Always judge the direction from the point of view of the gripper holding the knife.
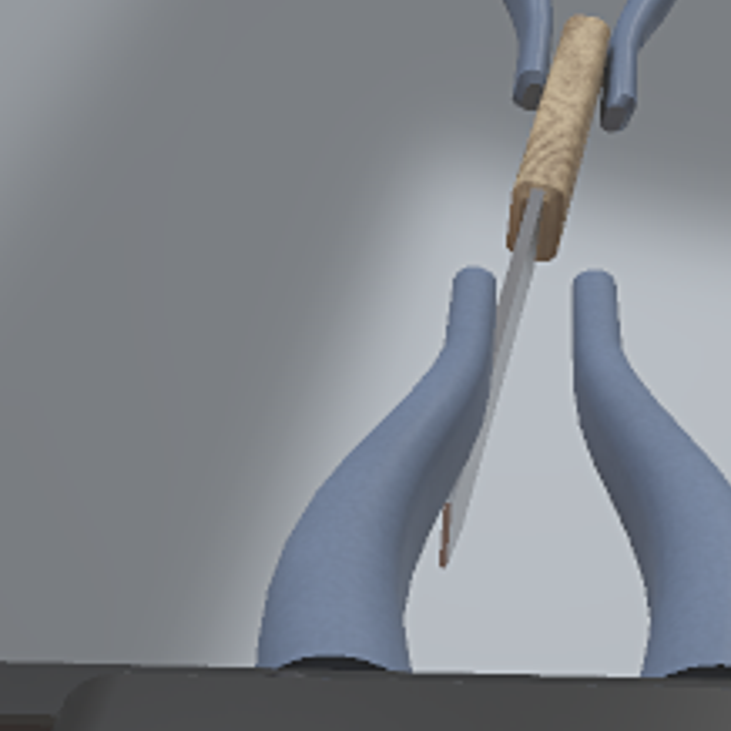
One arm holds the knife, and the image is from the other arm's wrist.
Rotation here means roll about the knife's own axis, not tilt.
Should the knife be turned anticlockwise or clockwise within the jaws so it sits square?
anticlockwise
